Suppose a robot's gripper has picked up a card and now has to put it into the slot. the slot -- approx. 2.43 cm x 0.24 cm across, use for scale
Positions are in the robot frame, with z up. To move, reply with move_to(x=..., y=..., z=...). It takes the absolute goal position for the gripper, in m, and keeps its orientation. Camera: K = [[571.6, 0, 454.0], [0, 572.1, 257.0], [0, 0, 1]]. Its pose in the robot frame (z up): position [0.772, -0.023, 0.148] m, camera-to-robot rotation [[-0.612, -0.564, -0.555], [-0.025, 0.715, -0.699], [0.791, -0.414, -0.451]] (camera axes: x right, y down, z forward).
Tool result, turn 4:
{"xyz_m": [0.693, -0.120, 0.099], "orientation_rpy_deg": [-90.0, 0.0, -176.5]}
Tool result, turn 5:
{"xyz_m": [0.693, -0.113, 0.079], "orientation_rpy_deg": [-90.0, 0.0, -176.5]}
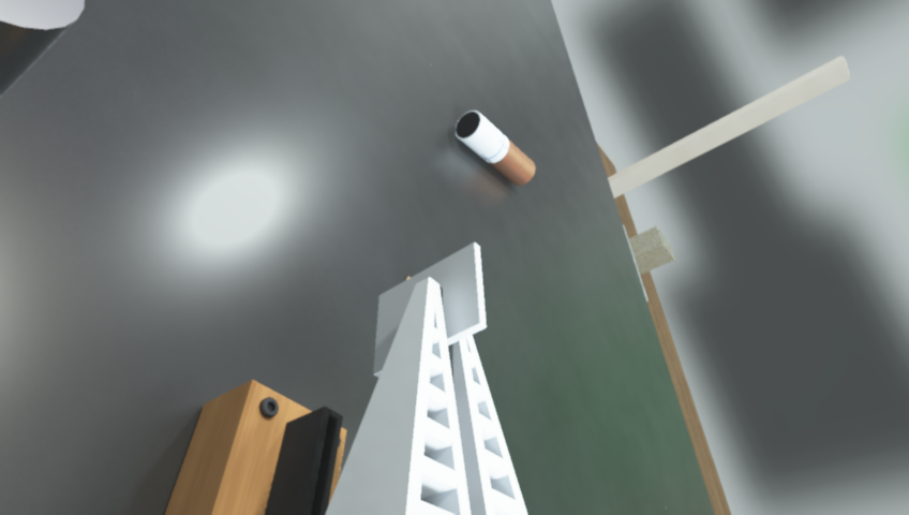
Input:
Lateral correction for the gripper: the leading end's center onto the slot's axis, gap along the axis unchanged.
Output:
move_to(x=0.694, y=-0.080, z=0.079)
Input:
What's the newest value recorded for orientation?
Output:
[-90.0, 0.0, -176.5]
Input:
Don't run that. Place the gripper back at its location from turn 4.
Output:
move_to(x=0.693, y=-0.120, z=0.099)
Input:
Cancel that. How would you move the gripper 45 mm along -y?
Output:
move_to(x=0.693, y=-0.158, z=0.079)
